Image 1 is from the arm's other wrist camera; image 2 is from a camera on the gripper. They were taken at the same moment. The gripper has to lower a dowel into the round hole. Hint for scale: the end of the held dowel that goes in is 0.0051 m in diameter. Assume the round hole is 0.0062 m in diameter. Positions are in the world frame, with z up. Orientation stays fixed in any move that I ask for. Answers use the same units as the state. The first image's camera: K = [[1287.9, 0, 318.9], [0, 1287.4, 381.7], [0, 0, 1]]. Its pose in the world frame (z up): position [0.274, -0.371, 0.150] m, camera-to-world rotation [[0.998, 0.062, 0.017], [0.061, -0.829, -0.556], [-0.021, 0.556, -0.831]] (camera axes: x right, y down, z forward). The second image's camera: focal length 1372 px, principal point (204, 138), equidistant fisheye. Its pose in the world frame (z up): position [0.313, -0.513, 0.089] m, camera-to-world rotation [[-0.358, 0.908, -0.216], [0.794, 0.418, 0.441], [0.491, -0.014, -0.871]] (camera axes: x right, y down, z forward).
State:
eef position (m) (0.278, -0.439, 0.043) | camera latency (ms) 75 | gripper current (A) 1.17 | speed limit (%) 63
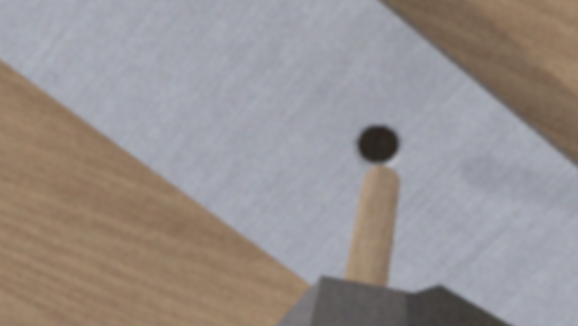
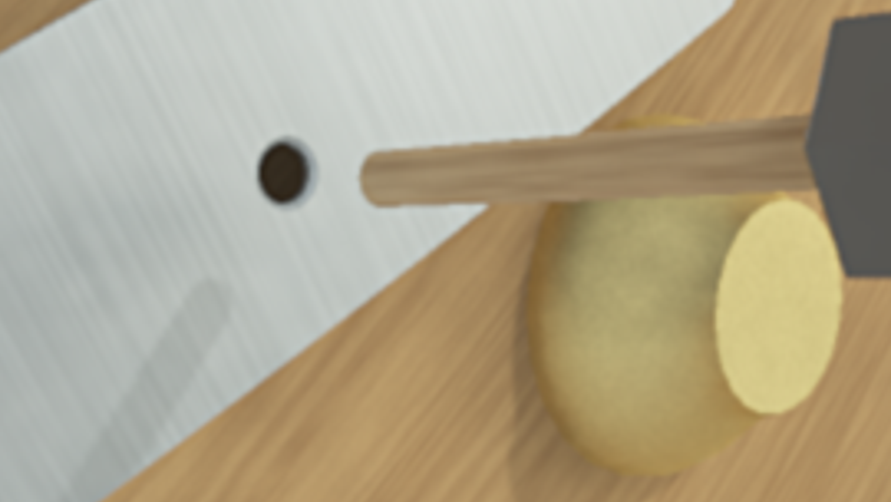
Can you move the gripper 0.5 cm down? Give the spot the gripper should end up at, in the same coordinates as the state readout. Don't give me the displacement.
(0.278, -0.439, 0.038)
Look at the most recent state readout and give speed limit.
63%
